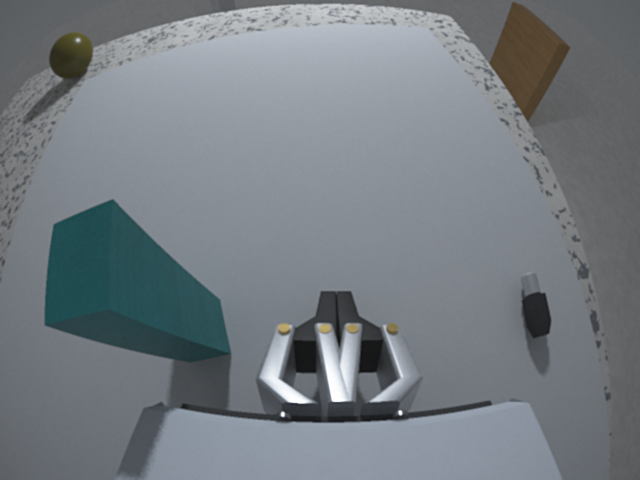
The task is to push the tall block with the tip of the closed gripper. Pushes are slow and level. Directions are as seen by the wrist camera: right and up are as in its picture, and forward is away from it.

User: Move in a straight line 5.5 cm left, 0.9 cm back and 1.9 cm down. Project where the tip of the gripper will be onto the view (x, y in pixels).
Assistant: (217, 349)

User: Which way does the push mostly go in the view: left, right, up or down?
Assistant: left

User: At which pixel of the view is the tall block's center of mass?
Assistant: (160, 309)

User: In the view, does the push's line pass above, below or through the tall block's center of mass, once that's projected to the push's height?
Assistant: Below it

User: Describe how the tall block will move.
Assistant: It slides, and turns clockwise by about 55° (seen from above).

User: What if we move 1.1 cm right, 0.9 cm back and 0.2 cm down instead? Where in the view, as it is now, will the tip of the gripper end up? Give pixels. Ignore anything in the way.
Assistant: (360, 317)
